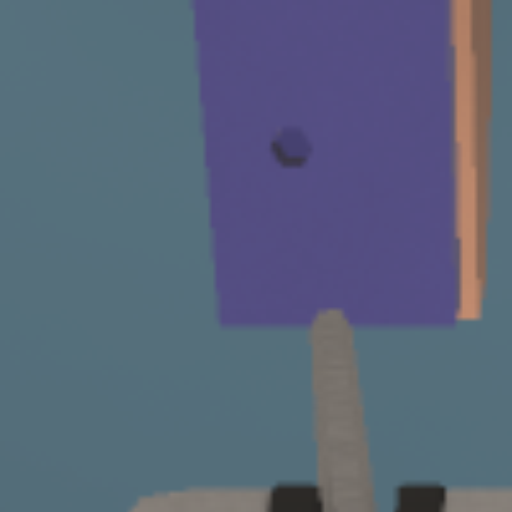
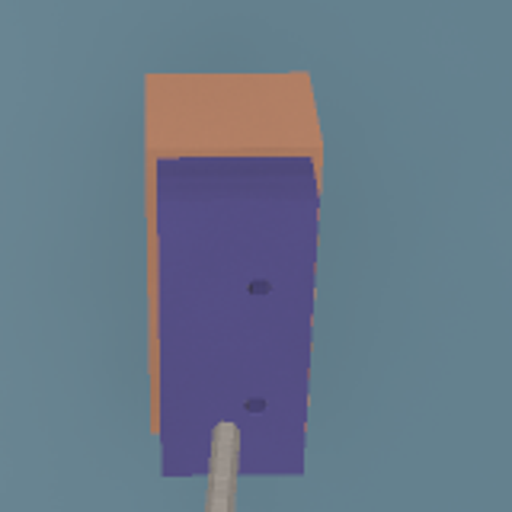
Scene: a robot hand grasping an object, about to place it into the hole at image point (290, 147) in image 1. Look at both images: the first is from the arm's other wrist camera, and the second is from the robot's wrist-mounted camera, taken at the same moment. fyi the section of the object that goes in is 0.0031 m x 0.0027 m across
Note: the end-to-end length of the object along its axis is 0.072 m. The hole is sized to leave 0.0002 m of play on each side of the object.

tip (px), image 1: (330, 326)
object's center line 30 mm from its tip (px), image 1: (342, 455)
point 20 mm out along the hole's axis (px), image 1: (252, 191)
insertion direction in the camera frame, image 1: [0.00, -0.39, 0.92]
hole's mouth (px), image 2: (259, 289)
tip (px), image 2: (227, 429)
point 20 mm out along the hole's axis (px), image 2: (275, 426)
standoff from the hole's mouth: 26.7 mm
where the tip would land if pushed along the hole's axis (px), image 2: (214, 241)
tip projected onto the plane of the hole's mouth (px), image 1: (368, 248)
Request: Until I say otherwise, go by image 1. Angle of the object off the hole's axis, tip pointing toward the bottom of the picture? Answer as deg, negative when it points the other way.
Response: 0
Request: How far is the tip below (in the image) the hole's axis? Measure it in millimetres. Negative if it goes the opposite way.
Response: 9.0
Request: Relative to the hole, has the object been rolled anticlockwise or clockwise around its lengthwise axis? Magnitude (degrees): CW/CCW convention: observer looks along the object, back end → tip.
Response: Hard to tell from this view: probably between 26° clockwise and 8° anticlockwise. I'd look again from closer, or from another side.
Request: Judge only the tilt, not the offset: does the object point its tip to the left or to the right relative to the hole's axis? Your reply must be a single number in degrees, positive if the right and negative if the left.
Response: -9
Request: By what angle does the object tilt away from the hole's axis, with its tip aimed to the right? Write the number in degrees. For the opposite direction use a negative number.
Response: -9
